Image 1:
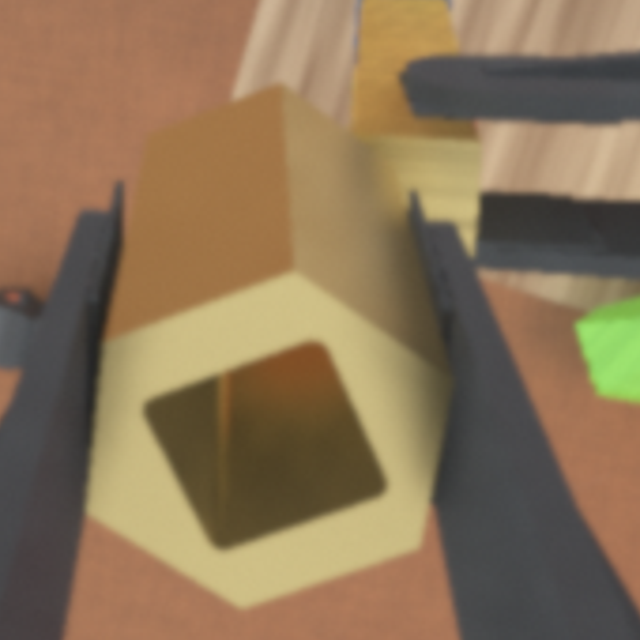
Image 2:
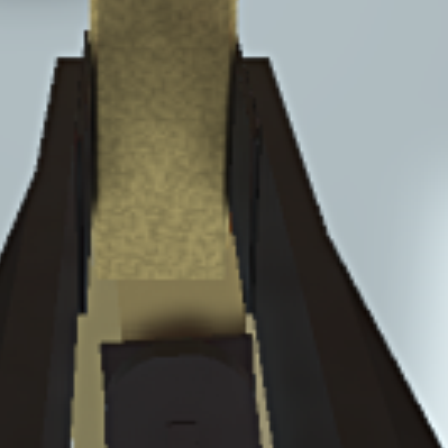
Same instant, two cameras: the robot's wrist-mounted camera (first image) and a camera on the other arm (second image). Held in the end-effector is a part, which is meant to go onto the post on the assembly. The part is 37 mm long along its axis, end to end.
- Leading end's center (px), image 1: (261, 212)
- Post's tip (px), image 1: (410, 201)
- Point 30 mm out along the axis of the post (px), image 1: (418, 340)
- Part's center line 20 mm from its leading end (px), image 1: (264, 318)
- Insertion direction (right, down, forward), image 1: [0.10, -0.26, 0.96]
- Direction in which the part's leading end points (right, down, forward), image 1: [-0.01, -0.33, 0.94]
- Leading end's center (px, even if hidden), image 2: (164, 181)
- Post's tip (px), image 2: (159, 236)
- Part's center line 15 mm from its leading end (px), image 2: (172, 297)
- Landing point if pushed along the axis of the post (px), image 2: (164, 156)
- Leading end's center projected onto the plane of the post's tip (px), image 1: (265, 200)
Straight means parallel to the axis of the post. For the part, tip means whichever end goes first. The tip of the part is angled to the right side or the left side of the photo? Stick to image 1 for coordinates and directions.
It is angled to the left side.
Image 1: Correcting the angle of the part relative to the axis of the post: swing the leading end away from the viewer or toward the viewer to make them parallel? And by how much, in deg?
4° away
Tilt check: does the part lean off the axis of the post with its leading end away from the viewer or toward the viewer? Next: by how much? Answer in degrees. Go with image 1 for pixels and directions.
4° toward
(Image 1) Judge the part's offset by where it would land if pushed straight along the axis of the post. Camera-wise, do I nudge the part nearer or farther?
nearer
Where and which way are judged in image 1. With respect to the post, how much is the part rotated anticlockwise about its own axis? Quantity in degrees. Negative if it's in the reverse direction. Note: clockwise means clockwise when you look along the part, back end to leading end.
25
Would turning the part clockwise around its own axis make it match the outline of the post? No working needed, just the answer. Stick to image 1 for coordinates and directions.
Yes
